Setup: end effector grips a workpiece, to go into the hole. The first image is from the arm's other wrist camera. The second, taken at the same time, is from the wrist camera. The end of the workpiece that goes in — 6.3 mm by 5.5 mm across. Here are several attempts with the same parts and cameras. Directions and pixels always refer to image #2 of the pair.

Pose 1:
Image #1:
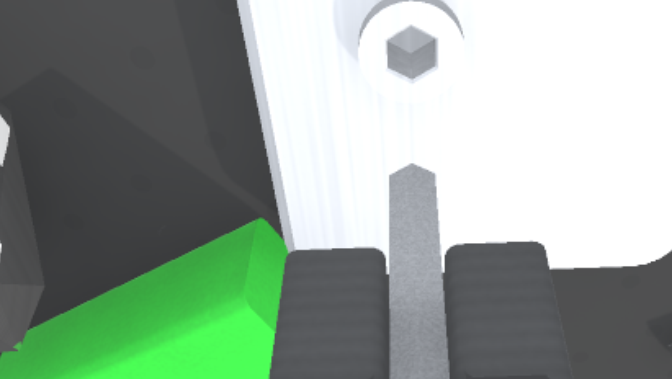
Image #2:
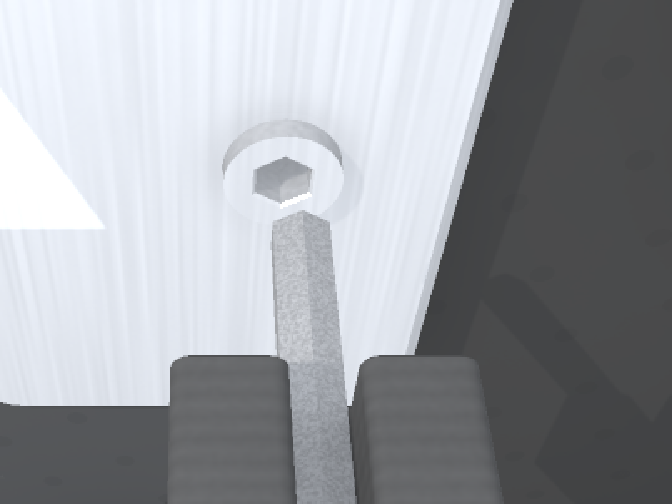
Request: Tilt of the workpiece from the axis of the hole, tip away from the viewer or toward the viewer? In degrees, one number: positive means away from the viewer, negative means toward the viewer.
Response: 0

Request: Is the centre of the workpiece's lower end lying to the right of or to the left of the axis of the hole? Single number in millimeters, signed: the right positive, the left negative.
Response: 1

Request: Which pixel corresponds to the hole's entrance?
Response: (283, 182)

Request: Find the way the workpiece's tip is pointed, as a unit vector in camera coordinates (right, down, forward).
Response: [0.00, -0.83, 0.56]

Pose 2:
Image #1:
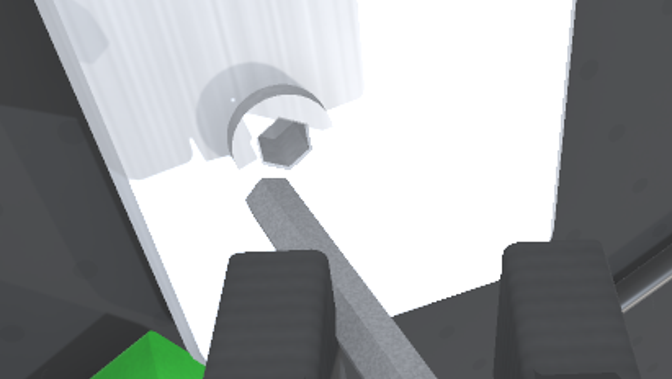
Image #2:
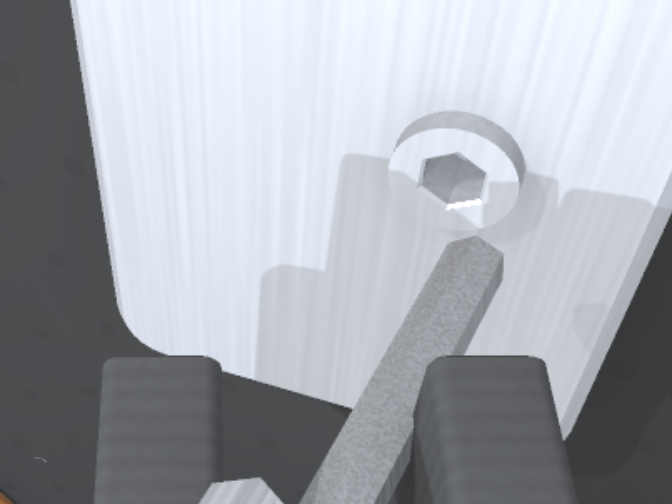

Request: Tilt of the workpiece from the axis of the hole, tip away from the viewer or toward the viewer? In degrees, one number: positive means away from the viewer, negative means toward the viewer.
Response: 3

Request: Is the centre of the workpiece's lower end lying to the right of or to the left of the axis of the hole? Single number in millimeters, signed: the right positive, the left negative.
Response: 5

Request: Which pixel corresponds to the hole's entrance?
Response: (452, 181)

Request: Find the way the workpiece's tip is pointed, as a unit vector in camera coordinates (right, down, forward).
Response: [0.48, -0.70, 0.53]

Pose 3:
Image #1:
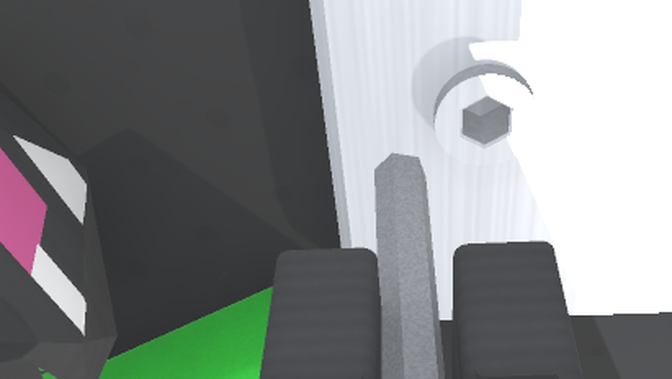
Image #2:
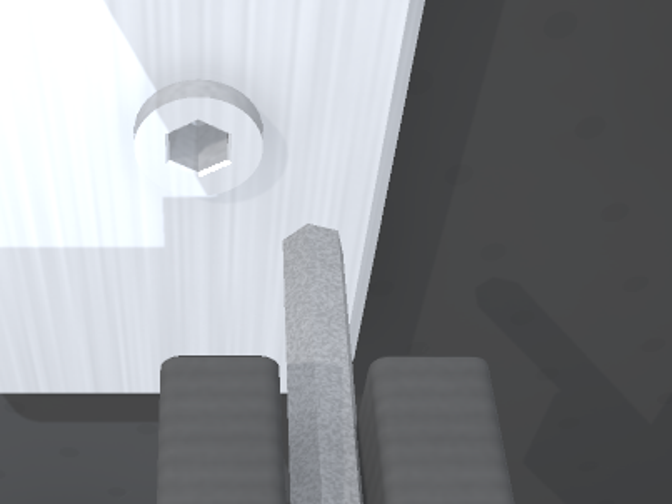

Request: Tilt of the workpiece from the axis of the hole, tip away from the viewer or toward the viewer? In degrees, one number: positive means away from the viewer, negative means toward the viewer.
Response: 5

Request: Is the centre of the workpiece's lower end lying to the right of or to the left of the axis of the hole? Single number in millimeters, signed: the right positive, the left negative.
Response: 11

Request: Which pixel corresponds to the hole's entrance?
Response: (198, 149)

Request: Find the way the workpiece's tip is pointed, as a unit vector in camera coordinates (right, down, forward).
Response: [0.03, -0.77, 0.63]

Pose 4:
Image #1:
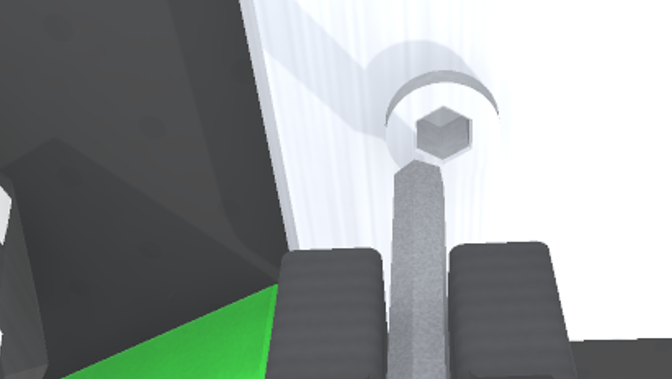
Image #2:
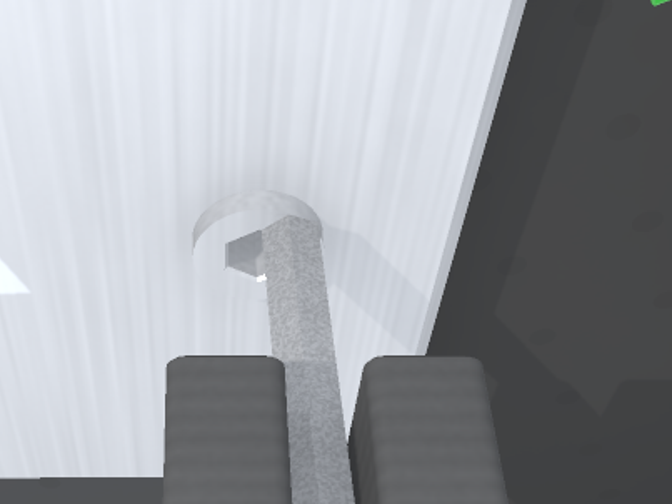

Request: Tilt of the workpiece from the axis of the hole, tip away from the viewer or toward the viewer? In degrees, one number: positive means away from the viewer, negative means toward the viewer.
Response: 1

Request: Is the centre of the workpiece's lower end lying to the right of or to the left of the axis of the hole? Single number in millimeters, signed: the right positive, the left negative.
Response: 3

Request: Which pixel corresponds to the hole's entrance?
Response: (258, 256)

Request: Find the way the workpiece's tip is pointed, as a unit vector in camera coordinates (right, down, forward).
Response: [-0.03, -0.81, 0.59]

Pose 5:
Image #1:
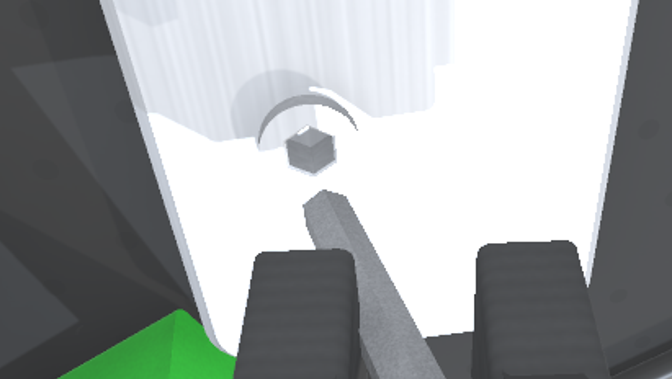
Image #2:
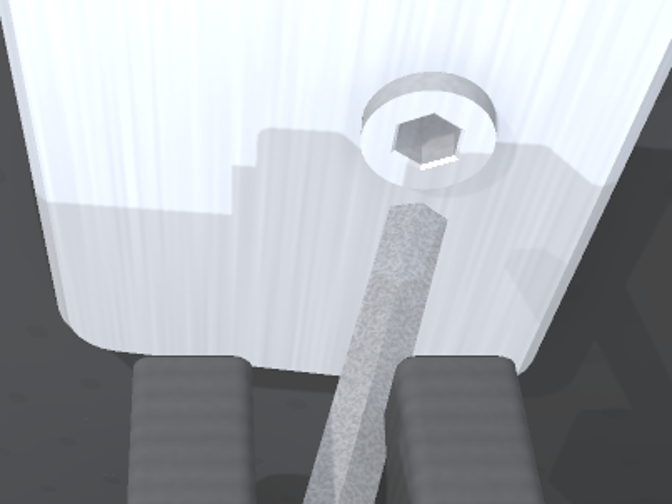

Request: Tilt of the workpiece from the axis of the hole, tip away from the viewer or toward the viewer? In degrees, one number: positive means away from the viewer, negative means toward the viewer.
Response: -2

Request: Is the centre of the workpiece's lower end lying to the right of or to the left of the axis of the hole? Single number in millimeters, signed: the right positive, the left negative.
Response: -1

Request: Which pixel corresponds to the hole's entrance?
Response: (427, 142)

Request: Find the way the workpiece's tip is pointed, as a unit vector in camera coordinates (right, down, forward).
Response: [0.30, -0.84, 0.44]

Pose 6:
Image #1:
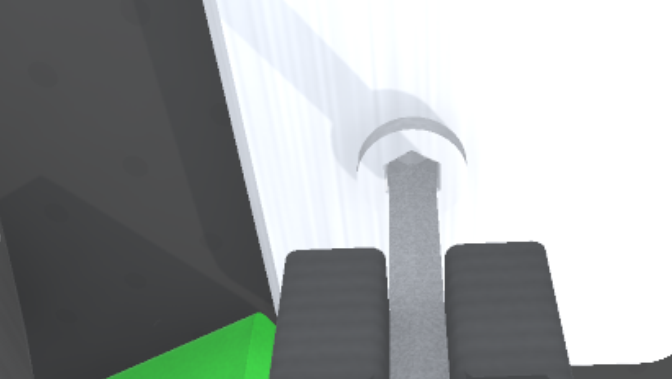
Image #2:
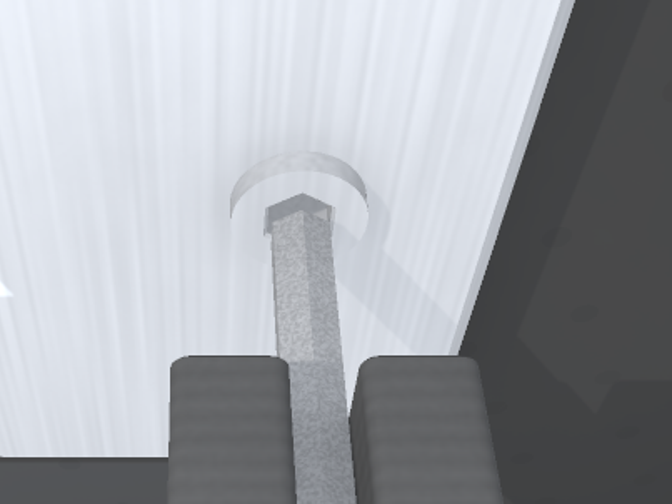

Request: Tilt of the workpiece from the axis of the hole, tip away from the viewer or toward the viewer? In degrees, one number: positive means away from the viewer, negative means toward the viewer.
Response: 0

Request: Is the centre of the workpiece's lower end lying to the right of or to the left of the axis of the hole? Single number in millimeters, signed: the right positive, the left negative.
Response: 0

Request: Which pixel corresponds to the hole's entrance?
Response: (299, 222)

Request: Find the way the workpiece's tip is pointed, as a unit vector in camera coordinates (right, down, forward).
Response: [0.00, -0.83, 0.56]
